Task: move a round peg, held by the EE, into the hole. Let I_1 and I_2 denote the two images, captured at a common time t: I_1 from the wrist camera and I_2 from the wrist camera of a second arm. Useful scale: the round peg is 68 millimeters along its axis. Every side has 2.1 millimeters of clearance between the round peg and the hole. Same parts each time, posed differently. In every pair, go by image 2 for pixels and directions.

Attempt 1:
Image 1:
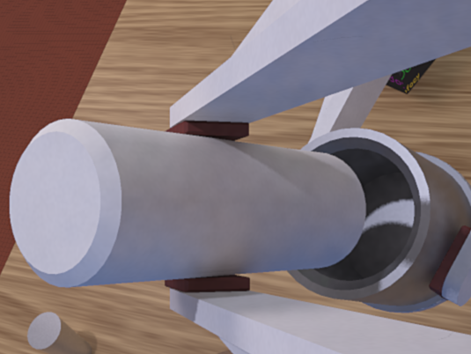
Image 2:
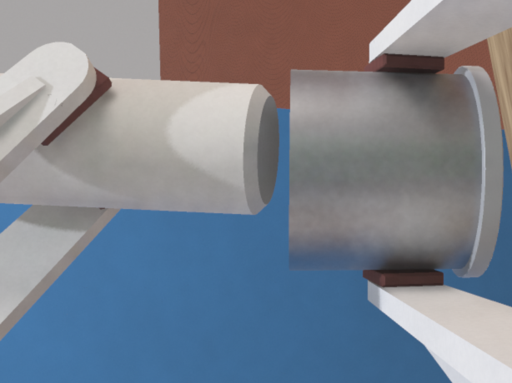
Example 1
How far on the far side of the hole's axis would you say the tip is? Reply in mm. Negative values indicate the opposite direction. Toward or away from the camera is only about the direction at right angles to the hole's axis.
2
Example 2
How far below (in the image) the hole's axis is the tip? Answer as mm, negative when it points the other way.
-3
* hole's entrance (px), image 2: (290, 170)
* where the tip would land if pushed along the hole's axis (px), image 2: (290, 150)

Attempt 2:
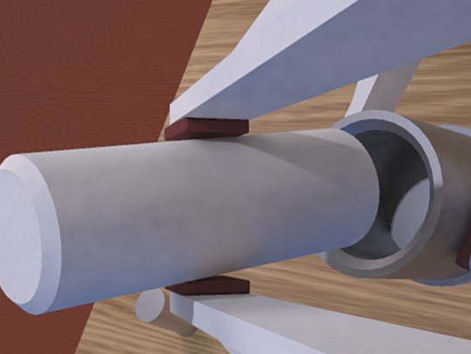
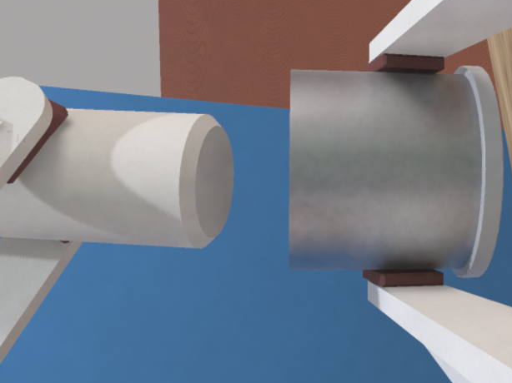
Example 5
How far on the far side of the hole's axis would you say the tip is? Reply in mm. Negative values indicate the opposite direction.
-1
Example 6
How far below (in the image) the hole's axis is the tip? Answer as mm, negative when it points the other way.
2
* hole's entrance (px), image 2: (290, 170)
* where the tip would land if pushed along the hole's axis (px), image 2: (290, 182)

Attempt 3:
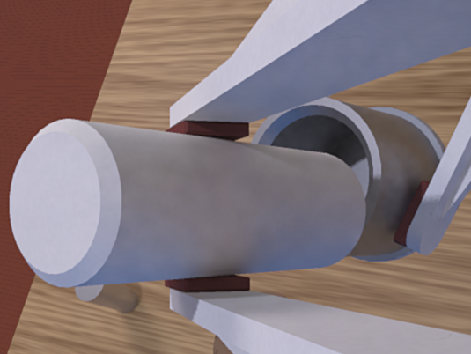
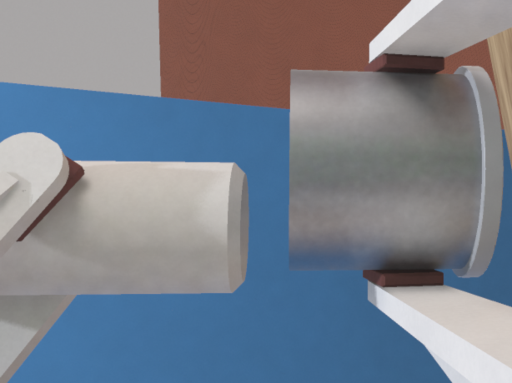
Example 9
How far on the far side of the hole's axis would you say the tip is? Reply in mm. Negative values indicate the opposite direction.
4
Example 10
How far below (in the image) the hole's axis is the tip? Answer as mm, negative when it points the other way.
10
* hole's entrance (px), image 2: (290, 170)
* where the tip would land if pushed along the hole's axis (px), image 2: (289, 227)

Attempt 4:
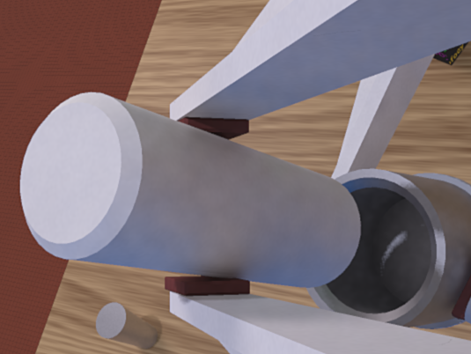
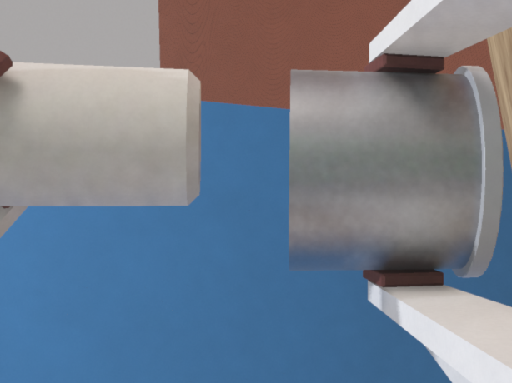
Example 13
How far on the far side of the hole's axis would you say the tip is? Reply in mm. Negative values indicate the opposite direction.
-1
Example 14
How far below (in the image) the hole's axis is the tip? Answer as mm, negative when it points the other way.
-5
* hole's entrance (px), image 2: (290, 170)
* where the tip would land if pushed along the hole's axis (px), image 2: (290, 139)

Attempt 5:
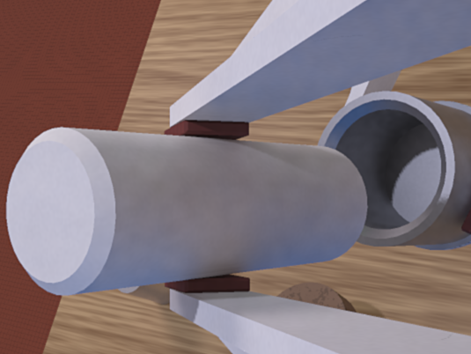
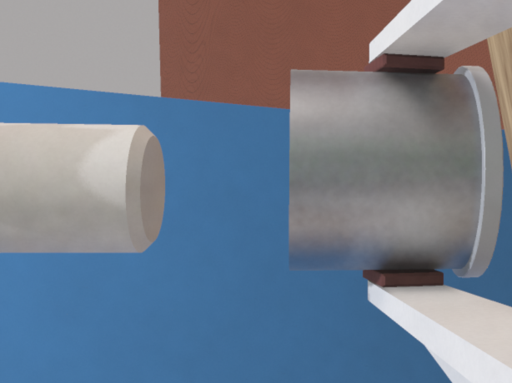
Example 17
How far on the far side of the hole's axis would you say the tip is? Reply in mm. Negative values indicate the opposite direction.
8
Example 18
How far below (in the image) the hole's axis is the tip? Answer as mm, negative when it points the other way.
3
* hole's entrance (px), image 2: (290, 170)
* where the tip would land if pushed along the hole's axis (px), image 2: (290, 189)

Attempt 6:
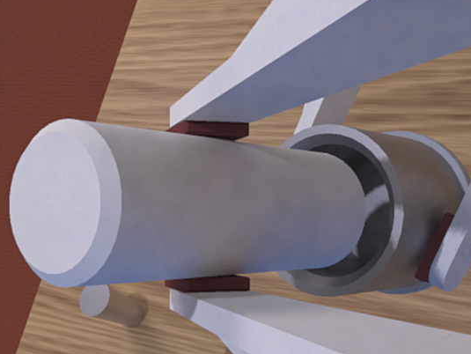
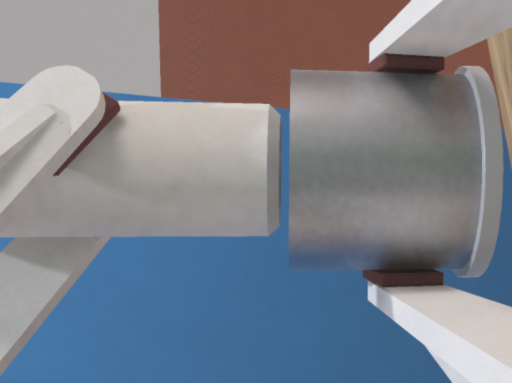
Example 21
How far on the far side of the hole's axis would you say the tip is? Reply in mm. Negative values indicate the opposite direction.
0
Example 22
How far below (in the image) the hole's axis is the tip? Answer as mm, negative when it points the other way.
0
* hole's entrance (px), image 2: (290, 170)
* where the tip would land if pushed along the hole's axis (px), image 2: (290, 170)
